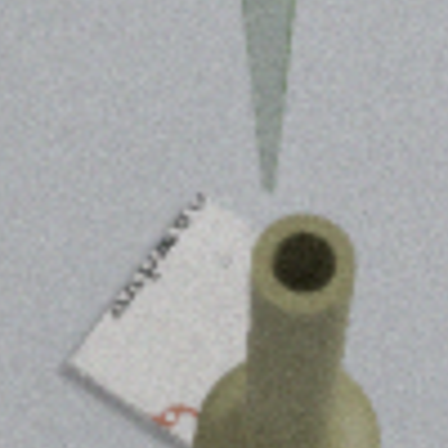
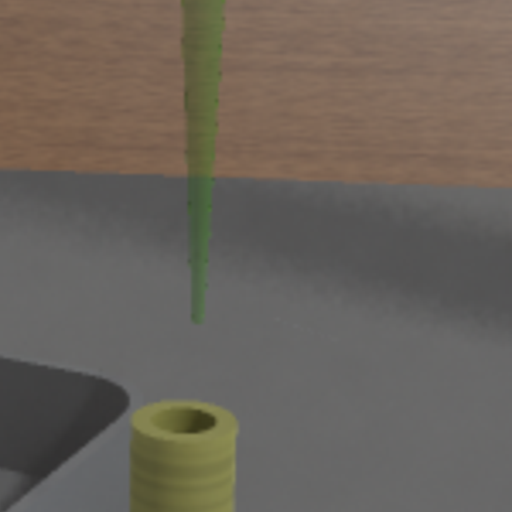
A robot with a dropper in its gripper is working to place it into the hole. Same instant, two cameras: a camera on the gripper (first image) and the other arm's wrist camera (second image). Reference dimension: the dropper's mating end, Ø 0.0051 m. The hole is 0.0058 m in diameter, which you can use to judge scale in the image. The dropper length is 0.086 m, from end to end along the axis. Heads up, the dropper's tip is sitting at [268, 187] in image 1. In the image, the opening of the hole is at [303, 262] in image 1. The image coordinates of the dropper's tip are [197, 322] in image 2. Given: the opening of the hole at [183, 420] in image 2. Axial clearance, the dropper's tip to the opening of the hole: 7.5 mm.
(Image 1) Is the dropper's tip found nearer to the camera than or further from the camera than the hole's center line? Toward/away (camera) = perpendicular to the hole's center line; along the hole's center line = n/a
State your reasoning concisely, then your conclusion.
Image 1: tip at [268, 187], hole at [303, 262]
Image 2: tip at [197, 322], hole at [183, 420]
Let g be the gap along the axis, d the offset away from image 1's camera, and s the offset to the right in image 1
s ≈ -3.5 mm
In image 1 it looks 6.0 mm out along the axis: 0.38 g + 0.92 d + 0.02 s = 6.0
In image 2 it looks 8.8 mm out along the axis: 0.92 g + 0.21 d - 0.33 s = 8.8
Solving: g = 7.5 mm, d = 3.5 mm
Answer: further
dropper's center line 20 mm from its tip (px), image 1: [268, 79]
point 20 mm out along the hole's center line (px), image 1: [312, 165]
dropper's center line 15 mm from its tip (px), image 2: [200, 161]
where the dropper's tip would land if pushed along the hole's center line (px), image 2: [195, 400]
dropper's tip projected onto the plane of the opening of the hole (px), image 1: [266, 223]
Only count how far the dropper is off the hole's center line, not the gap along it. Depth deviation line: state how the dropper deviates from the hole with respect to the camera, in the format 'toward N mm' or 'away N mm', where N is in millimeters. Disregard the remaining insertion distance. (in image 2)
away 4.8 mm
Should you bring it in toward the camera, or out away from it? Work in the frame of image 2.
In toward the camera
